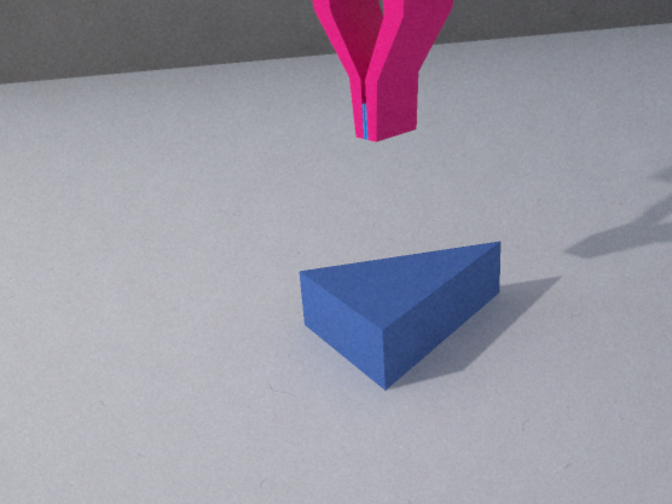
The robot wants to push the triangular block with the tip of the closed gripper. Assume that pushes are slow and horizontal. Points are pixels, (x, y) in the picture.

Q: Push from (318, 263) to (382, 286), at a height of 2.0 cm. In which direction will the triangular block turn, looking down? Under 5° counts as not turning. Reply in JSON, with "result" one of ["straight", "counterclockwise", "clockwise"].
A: {"result": "counterclockwise"}
